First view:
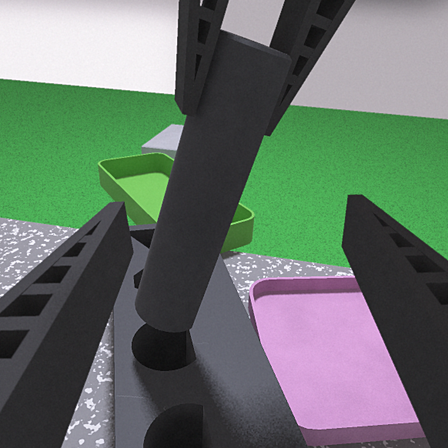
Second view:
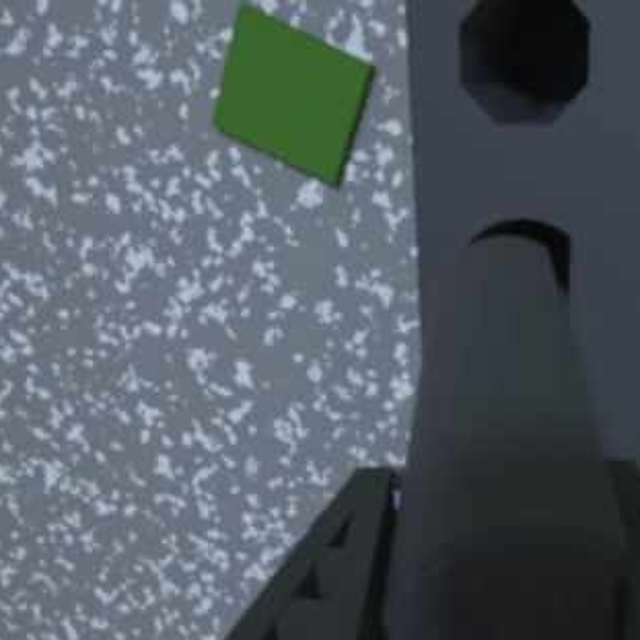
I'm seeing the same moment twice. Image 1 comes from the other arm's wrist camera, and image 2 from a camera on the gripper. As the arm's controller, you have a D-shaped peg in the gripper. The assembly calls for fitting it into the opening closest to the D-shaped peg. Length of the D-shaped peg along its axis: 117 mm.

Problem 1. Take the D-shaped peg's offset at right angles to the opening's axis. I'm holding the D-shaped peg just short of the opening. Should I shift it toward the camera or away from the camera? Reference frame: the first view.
I should shift it toward the camera.

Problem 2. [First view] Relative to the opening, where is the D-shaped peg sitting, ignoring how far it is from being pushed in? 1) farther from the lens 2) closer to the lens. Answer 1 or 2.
1

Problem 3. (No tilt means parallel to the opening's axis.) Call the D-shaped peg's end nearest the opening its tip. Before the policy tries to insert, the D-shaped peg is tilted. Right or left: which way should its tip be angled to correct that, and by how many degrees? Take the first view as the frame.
Right, 15 degrees

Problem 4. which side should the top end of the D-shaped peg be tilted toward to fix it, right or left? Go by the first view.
left

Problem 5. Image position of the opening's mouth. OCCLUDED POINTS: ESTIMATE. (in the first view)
(168, 341)

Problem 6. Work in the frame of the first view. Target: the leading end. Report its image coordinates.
(168, 308)

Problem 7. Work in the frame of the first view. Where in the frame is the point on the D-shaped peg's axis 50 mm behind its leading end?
(198, 215)

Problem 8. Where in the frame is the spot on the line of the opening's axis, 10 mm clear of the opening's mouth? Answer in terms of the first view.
(168, 325)

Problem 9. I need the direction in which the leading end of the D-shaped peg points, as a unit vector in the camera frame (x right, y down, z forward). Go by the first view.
[-0.32, 0.85, 0.42]

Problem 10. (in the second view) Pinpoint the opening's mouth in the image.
(523, 296)

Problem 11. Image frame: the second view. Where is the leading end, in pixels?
(504, 308)

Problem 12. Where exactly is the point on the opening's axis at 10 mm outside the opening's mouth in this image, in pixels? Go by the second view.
(513, 306)

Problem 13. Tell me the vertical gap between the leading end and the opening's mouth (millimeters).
18.5 mm

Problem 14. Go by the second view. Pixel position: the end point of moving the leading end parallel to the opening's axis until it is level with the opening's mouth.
(523, 290)

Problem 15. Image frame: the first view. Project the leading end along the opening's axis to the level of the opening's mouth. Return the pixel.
(168, 338)

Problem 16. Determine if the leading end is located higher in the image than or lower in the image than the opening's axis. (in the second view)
Higher

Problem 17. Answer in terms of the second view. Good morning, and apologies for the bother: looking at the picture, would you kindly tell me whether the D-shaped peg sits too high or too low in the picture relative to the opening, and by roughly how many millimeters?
Too high, by 1.5 mm
